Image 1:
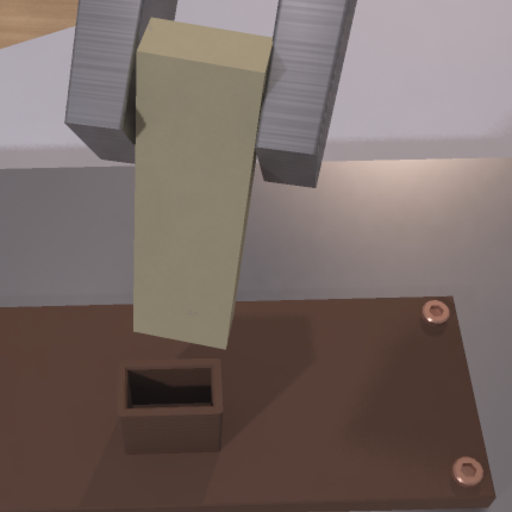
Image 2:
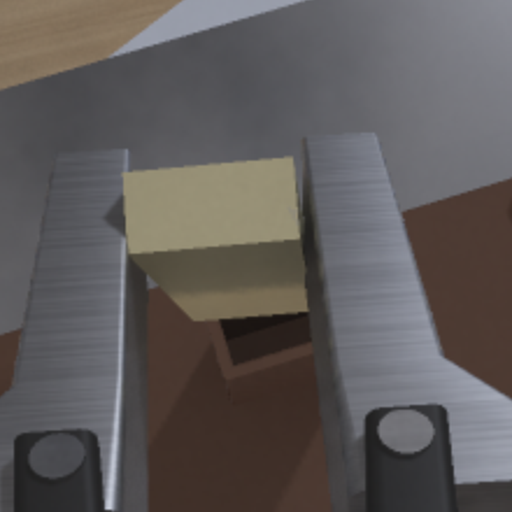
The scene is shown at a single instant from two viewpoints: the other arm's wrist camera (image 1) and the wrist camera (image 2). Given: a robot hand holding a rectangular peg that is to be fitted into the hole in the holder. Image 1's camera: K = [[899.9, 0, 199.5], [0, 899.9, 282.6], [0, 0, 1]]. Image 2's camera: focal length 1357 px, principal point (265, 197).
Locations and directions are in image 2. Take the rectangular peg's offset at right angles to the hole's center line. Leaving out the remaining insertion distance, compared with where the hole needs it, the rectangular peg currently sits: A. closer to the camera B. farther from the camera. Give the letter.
A
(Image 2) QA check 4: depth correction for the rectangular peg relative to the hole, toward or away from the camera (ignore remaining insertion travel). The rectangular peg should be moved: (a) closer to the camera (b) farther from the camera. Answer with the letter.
b
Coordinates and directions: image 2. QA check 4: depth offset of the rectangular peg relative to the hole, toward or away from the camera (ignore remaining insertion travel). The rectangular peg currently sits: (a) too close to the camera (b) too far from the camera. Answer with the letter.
a
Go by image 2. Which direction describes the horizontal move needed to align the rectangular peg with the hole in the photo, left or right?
Right
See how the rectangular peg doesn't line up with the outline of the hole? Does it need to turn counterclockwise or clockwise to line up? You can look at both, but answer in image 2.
counterclockwise
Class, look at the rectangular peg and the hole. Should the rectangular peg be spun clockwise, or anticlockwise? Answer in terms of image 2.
anticlockwise
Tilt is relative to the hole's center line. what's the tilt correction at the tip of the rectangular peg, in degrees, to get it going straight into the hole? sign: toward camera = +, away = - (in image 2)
+8.7°
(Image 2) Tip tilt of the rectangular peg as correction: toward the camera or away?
As correction, the tip should be tilted 8.7° toward the camera.
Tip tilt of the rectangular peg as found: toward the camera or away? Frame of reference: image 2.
As found, the tip is tilted 8.7° away from the camera.
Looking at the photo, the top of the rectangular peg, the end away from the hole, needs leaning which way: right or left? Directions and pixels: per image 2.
right
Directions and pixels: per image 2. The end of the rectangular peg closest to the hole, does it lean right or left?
It leans right.
